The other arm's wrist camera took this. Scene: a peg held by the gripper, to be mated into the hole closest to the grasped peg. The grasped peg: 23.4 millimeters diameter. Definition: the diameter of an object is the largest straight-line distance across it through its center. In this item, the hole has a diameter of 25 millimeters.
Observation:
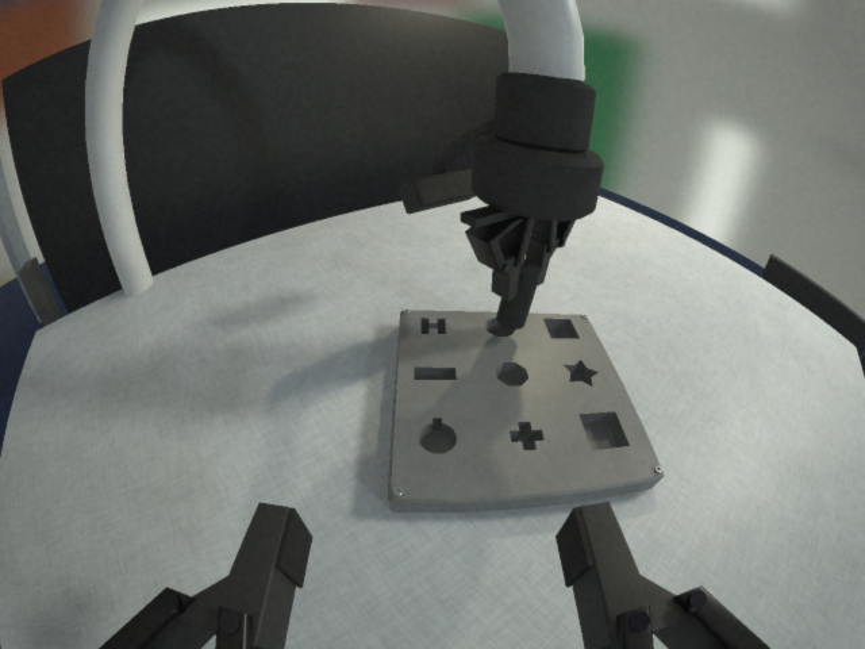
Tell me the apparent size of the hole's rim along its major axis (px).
30
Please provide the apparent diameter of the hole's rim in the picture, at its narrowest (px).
18
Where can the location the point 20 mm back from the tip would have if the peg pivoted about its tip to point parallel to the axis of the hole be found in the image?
(515, 298)
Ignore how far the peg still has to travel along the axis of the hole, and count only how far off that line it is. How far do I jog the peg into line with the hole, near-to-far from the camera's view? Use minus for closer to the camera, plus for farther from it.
+6.8 mm
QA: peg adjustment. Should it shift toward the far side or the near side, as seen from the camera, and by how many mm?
Far side, 6.8 mm
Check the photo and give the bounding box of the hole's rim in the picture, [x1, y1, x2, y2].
[484, 318, 514, 336]
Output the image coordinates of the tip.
(510, 320)
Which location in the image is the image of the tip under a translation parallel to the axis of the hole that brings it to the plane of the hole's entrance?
(507, 334)
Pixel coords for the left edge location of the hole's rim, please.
(485, 324)
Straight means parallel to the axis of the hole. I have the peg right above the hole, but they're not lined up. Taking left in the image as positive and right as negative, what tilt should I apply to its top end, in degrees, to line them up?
3°
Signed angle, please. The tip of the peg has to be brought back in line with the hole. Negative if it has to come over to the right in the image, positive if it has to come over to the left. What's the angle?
-3°
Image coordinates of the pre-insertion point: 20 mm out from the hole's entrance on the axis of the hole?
(503, 307)
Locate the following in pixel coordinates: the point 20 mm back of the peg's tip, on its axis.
(516, 298)
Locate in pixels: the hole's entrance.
(500, 327)
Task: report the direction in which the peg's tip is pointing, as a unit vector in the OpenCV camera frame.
[-0.10, 0.78, 0.62]
